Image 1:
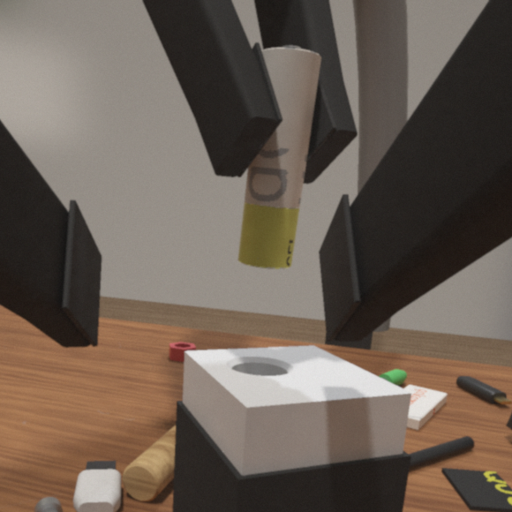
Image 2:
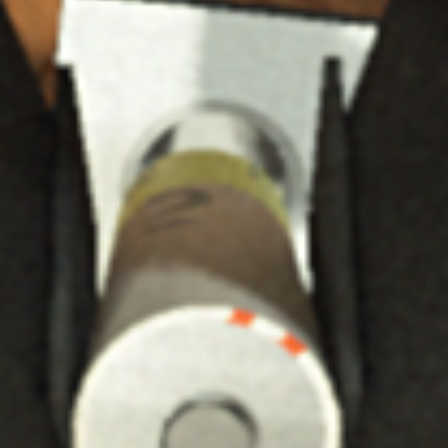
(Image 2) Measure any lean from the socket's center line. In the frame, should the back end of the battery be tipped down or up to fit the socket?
up
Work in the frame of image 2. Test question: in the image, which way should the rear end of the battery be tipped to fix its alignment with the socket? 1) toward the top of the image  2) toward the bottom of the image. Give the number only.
1
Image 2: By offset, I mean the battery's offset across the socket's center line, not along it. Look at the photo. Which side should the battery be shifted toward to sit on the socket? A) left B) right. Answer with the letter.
B
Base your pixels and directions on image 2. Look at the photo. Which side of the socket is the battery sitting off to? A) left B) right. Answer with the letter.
A
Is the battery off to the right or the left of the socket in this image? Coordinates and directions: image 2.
The left
